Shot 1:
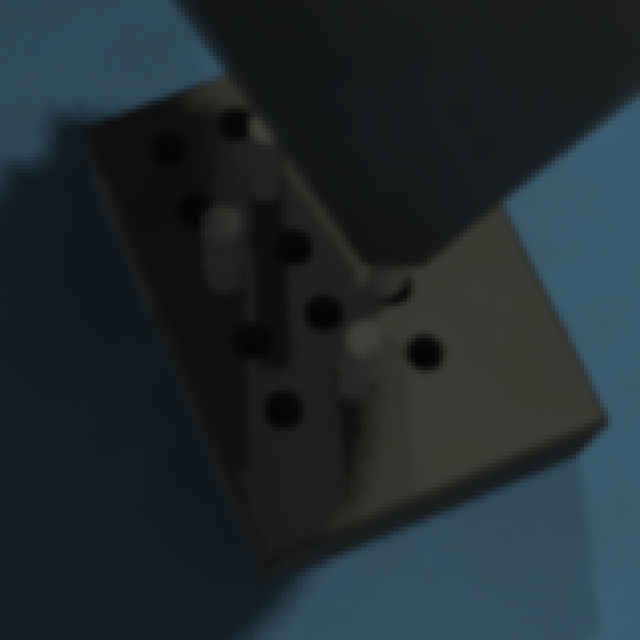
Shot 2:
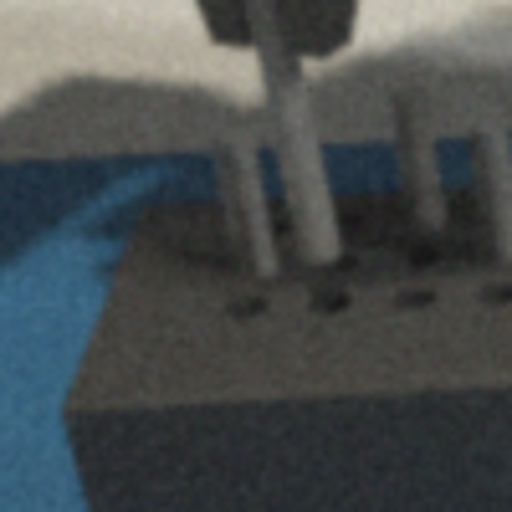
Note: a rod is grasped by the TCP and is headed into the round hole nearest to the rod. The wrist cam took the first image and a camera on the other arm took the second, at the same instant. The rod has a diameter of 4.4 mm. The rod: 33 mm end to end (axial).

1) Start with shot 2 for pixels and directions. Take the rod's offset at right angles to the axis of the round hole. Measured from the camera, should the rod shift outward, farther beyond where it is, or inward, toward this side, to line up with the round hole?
Inward

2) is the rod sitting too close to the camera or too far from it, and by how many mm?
too far from the camera, 2.1 mm

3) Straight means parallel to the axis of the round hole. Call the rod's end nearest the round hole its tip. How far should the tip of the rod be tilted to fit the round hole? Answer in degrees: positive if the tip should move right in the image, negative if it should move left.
-2°

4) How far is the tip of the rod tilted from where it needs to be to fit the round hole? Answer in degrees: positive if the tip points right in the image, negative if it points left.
+2°
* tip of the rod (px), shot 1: (384, 280)
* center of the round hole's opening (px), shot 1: (393, 286)
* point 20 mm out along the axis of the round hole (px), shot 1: (411, 225)
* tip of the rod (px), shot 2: (320, 253)
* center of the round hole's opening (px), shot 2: (329, 303)
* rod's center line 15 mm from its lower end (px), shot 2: (294, 130)
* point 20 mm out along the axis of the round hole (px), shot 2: (300, 141)
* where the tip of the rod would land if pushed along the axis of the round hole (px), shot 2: (327, 294)
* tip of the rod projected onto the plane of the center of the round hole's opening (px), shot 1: (380, 295)

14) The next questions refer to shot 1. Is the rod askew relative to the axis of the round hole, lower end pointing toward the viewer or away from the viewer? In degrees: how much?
Hard to tell from this view: somewhere between 7° toward and 24° away. A closer look or another angle would help.

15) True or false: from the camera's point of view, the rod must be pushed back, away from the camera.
True
